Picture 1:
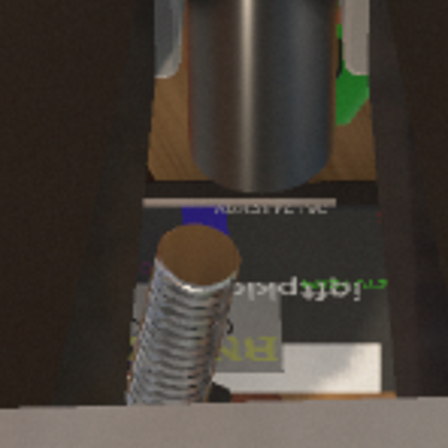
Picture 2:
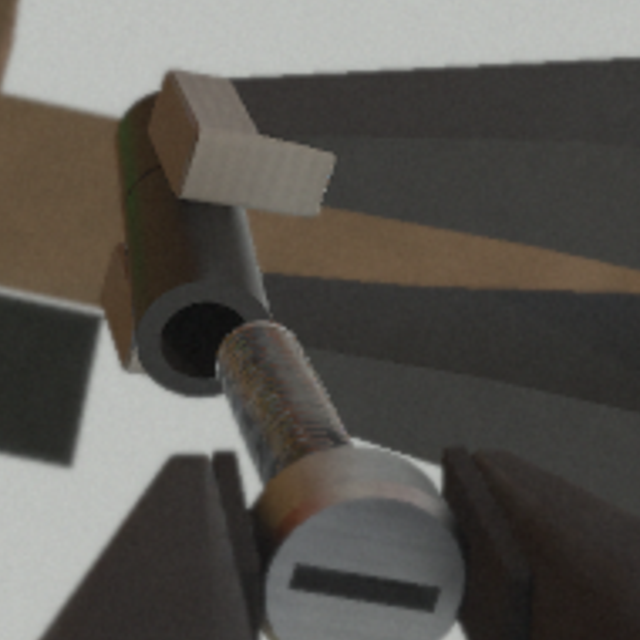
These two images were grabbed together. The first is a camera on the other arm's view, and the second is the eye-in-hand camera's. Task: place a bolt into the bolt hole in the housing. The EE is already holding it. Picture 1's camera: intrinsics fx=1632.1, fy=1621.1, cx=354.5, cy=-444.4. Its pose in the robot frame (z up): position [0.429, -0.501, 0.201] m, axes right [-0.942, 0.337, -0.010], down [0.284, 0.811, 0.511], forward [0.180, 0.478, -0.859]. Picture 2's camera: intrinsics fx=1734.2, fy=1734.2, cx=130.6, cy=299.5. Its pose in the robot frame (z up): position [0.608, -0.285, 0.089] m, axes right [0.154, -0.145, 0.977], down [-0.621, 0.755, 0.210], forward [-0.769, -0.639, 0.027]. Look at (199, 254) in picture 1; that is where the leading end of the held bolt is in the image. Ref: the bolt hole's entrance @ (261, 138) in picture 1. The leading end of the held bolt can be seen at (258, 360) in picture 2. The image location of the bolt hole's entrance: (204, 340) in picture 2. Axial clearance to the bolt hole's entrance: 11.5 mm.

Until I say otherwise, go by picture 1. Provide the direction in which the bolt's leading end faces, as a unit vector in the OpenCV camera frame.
[0.21, -0.91, -0.37]

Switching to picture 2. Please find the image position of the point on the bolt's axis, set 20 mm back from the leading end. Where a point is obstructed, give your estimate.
(303, 456)

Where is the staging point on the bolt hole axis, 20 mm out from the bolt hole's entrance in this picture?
(225, 463)

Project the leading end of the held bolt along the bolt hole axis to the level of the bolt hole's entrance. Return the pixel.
(244, 295)

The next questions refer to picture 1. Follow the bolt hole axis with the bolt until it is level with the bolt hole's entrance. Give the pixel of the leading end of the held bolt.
(197, 158)

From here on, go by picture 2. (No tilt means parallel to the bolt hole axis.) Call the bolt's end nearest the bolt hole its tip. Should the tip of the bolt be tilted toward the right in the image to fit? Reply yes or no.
yes

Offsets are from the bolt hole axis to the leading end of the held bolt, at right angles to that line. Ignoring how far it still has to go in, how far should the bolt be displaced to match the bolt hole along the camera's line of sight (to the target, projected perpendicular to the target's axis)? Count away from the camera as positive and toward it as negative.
+4.2 mm

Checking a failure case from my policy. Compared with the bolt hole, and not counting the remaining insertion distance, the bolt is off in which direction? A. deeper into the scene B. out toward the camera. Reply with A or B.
B

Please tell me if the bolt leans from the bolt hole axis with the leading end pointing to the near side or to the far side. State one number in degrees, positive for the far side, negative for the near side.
10

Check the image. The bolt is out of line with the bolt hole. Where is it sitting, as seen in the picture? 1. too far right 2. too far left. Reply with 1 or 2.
1

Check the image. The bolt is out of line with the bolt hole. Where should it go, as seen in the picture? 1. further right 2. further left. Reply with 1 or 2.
2
